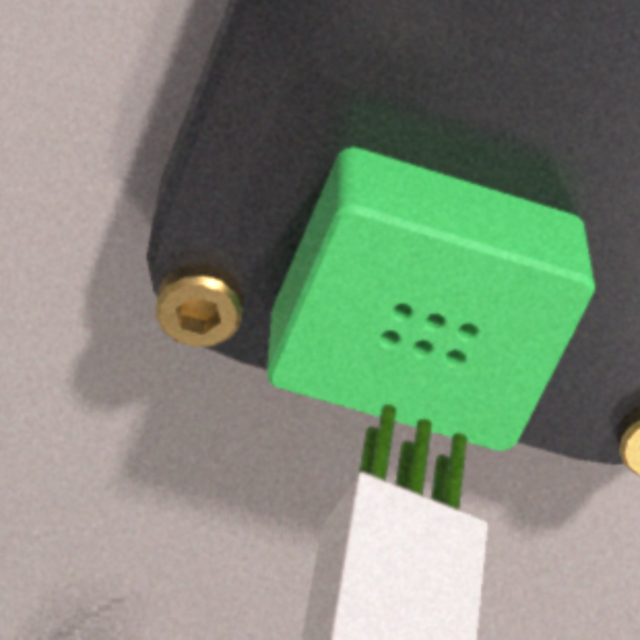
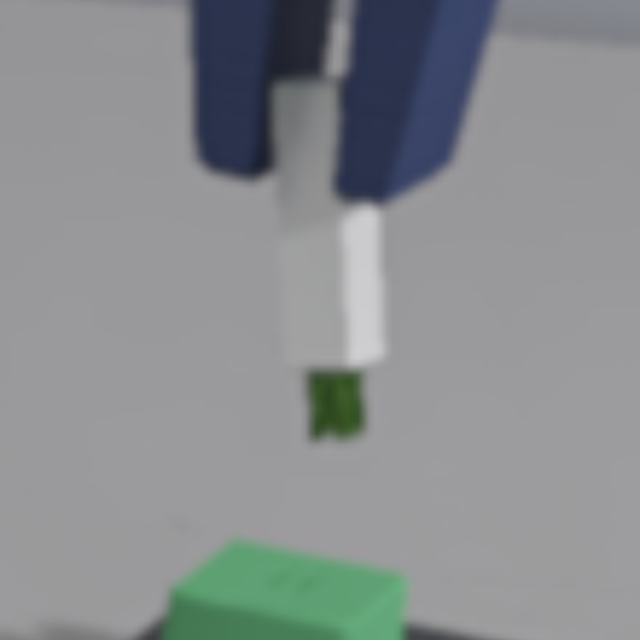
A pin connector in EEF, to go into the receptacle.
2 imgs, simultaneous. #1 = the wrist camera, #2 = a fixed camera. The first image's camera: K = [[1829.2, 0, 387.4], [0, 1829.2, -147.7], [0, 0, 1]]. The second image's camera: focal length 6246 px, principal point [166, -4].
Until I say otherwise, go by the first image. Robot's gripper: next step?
Tilt the pin connector's rear end 8 deg right and 9 deg to the near side, pivoting on its tip. Twist it 4 deg counterclockwise, as seen from its rear end. Shift the pin connector 1.1 mm right and 2.6 mm to the far side. Then slide it straight in.

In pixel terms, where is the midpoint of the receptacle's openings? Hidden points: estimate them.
[429, 335]

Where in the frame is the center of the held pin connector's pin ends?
[416, 434]

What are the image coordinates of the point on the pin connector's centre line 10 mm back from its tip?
[397, 568]

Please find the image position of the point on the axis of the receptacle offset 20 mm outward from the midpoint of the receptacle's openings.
[437, 544]

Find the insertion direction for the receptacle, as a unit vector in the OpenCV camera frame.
[-0.01, -0.41, 0.91]

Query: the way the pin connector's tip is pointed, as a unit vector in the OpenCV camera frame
[0.13, -0.55, 0.83]

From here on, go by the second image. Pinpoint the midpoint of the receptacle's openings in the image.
[290, 580]

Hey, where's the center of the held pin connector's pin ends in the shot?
[337, 437]

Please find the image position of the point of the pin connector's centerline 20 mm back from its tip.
[327, 212]

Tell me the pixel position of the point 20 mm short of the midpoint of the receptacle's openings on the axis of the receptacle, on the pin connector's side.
[319, 363]

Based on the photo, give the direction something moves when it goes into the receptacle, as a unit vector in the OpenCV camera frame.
[-0.12, 0.97, 0.19]

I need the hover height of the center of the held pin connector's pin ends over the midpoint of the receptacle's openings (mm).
13.1

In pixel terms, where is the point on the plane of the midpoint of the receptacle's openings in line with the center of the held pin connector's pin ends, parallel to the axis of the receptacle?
[319, 579]

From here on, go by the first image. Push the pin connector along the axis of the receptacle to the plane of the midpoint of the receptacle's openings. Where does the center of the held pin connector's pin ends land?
[412, 306]

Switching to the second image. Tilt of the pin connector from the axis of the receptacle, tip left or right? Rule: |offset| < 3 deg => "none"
right

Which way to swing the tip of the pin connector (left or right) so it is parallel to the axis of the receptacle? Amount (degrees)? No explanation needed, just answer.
10 deg left
